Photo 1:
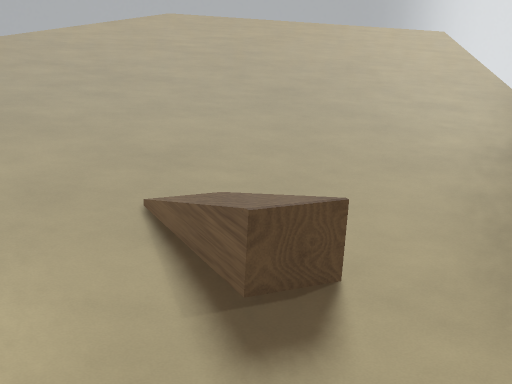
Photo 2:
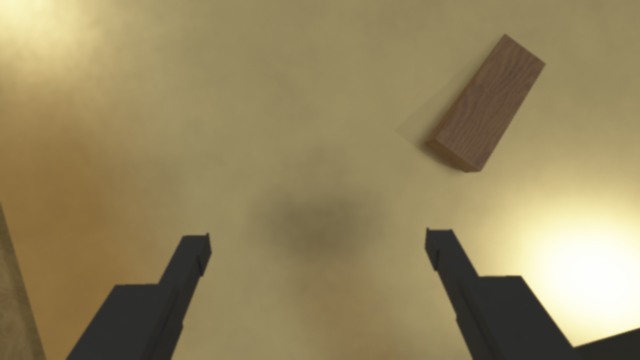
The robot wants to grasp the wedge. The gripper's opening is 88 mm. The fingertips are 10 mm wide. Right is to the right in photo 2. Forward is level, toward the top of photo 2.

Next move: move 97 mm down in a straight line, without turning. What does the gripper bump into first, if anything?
Nothing
